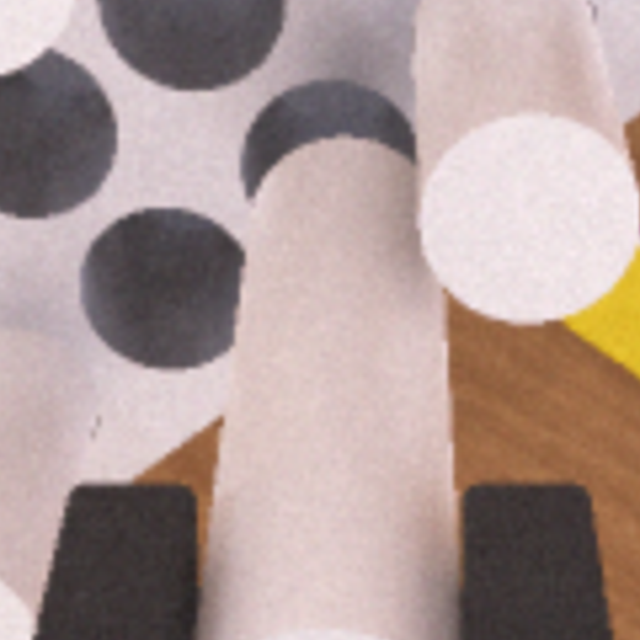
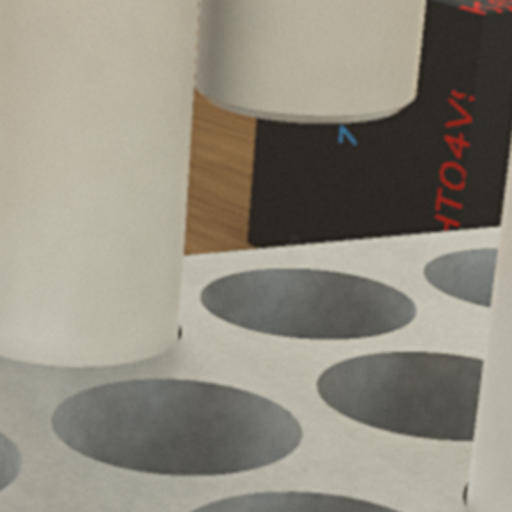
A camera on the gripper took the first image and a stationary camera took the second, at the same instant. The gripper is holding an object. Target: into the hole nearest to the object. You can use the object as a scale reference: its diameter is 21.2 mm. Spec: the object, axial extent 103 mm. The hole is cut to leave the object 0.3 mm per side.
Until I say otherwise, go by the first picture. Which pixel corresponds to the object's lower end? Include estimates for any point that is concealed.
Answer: (345, 224)

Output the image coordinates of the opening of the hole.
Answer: (331, 167)

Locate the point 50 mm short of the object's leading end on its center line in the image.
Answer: (337, 425)

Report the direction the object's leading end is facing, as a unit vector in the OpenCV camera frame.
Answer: [0.00, -0.49, 0.87]

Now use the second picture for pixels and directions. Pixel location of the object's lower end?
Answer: (303, 97)

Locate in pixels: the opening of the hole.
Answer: (307, 302)

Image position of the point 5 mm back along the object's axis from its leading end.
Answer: (307, 46)

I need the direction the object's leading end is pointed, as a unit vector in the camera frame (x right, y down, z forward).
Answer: [-0.02, 0.91, 0.42]

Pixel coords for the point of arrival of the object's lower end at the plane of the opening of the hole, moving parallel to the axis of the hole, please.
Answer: (285, 303)

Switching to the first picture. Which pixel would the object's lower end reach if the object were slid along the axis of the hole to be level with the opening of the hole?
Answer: (348, 157)

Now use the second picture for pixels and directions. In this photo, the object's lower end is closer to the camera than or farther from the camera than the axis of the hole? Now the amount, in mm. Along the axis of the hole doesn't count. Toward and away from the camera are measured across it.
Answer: closer, 0.9 mm

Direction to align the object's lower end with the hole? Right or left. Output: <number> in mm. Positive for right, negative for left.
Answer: 2.2

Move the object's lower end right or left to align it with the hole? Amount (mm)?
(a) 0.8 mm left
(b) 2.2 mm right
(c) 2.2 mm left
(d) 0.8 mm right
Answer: b

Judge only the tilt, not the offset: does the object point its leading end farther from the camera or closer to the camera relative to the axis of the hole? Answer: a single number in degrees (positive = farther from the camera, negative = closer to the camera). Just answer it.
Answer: 0

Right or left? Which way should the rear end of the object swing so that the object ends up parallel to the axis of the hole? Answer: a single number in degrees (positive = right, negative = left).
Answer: 0
